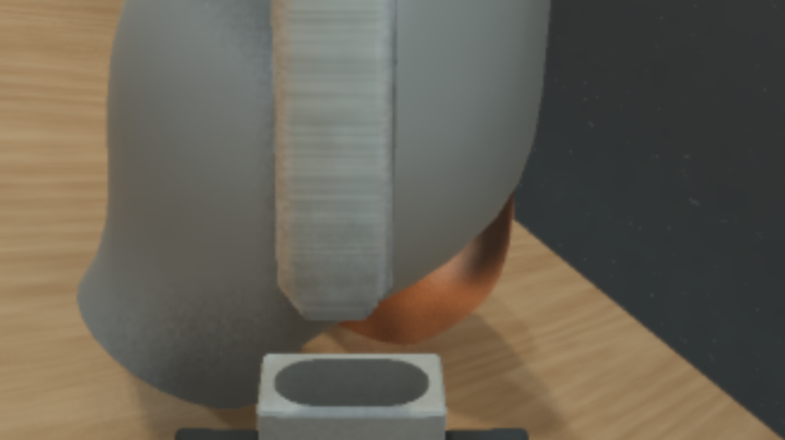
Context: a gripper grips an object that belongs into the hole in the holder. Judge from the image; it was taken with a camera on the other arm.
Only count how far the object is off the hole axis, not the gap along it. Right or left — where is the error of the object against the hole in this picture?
Left
